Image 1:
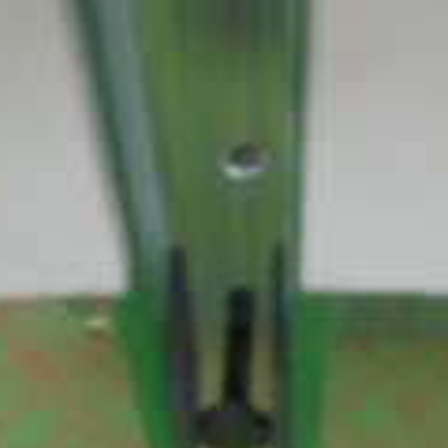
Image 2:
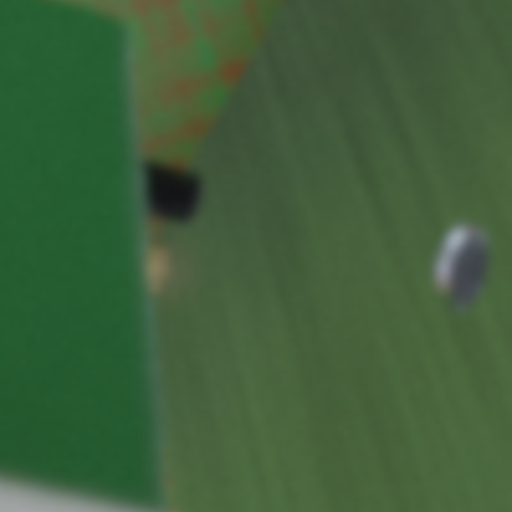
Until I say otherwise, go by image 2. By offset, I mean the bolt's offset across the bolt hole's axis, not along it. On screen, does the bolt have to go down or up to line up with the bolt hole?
Down

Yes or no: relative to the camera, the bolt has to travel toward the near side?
Yes
